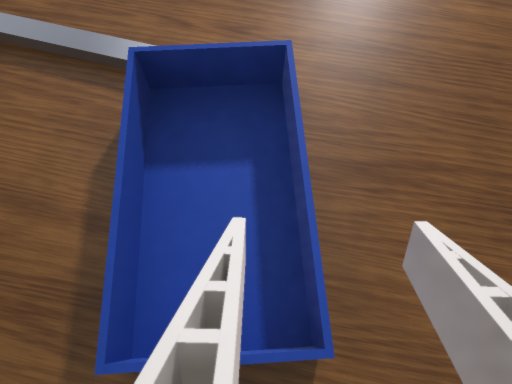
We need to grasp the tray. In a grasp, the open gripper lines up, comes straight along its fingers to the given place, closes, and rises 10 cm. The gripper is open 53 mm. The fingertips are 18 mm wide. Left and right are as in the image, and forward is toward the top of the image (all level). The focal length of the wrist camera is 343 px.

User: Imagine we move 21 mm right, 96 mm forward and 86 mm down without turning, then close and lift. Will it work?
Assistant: Yes

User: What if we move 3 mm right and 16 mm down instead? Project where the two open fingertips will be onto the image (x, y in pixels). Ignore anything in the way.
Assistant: (255, 252) and (398, 255)

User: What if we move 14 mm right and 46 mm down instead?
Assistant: (279, 266) and (397, 269)

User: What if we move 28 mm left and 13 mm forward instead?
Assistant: (164, 203) and (320, 206)
